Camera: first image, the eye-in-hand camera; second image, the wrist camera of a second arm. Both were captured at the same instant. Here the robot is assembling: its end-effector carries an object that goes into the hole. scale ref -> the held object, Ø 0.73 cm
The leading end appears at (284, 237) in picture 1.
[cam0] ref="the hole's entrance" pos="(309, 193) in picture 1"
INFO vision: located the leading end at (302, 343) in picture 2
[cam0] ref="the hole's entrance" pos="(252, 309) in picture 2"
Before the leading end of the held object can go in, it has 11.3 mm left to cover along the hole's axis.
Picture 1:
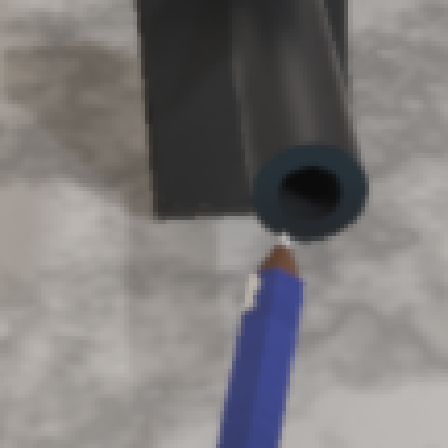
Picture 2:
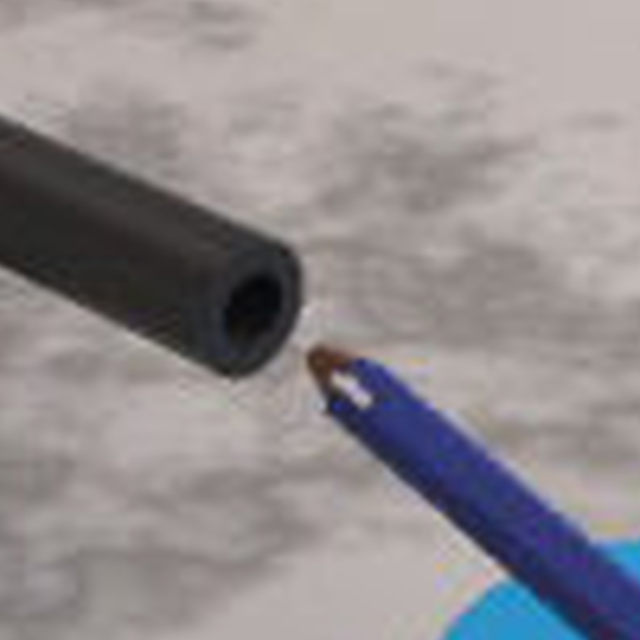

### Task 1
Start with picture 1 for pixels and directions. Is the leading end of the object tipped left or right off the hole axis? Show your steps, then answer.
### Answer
Leading end at (284, 237)
30 mm back along its center line: (251, 427)
If it were straight, that would be at (310, 411)
The difference has a component of 61.0 px left
At about 9.68 px/mm, that's 61.0 / 9.68 = 6.3 mm
Its back end leans asin(6.3 / 30) = 12° that way, so its leading end points right
Final answer: Right

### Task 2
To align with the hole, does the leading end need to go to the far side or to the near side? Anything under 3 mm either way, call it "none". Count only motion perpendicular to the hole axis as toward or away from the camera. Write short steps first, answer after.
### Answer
Picture 1: leading end at (284, 237), hole at (309, 193)
Picture 2: leading end at (302, 343), hole at (252, 309)
Let g be the gap along the axis, d the offset away from picture 1's camera, and s the offset to the right in picture 1
s ≈ -3.9 mm
In picture 1 it looks 4.5 mm out along the axis: 0.58 g + 0.81 d + 0.01 s = 4.5
In picture 2 it looks 1.0 mm across the axis (down is positive): 0.71 d - 0.7 s = 1.0
Solving: g = 11.2 mm, d = -2.4 mm
Final answer: none
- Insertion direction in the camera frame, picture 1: [0.00, -0.58, 0.81]
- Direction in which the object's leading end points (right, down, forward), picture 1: [0.19, -0.65, 0.73]
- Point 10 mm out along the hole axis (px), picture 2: (322, 342)
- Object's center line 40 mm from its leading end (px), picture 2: (548, 556)
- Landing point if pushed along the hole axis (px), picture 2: (222, 306)
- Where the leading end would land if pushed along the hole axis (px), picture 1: (276, 182)
